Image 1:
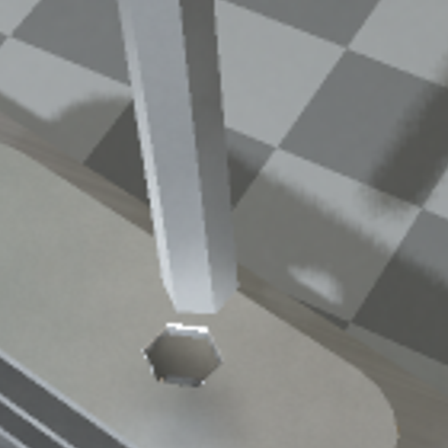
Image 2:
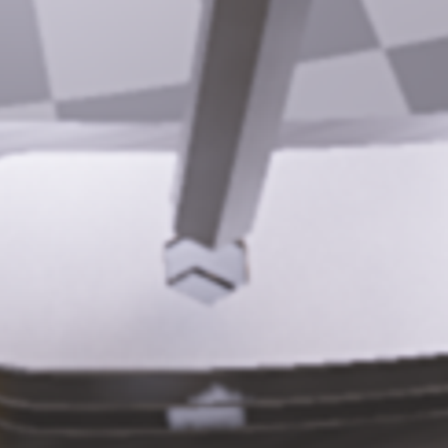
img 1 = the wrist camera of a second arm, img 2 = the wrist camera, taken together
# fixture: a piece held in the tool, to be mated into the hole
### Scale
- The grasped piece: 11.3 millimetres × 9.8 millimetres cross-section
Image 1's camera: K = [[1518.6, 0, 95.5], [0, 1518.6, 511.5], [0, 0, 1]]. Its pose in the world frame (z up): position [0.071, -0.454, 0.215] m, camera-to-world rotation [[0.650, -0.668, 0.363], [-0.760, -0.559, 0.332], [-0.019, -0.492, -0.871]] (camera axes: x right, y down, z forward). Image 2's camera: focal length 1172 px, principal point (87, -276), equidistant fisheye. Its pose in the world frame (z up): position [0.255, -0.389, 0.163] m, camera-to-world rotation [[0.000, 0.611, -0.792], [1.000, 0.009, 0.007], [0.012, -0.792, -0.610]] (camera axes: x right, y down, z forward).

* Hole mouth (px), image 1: (183, 355)
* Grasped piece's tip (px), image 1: (200, 285)
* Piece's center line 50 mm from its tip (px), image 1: (171, 48)
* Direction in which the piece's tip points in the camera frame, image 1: [0.13, 0.43, 0.89]
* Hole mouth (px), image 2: (206, 262)
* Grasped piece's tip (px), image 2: (210, 214)
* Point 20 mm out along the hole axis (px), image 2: (221, 190)
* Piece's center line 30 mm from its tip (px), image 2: (246, 46)
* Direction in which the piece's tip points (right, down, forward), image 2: [-0.05, 0.86, 0.51]
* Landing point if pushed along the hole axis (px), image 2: (198, 274)
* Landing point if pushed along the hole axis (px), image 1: (196, 352)
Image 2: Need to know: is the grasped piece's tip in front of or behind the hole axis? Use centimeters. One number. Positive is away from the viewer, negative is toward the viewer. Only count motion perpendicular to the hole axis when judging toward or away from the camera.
-0.2
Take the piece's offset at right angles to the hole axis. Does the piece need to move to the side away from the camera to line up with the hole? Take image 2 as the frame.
Yes
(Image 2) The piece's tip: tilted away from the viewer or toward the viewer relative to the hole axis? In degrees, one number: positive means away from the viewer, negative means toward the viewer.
-7
